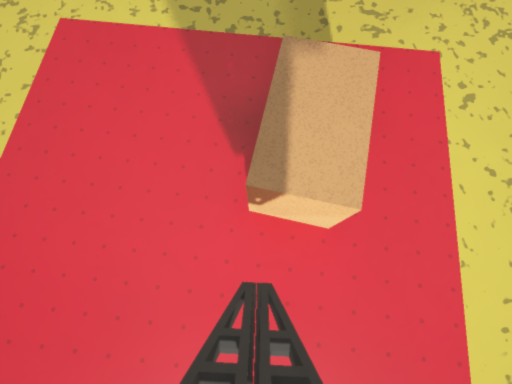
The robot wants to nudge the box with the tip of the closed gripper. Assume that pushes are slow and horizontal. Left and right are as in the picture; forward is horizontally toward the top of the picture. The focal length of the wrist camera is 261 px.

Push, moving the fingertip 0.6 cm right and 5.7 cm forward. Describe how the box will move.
It slides, and turns clockwise by about 10° (seen from above).

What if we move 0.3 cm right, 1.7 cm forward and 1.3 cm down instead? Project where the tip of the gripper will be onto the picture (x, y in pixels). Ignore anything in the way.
(262, 249)

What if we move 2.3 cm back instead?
(256, 348)
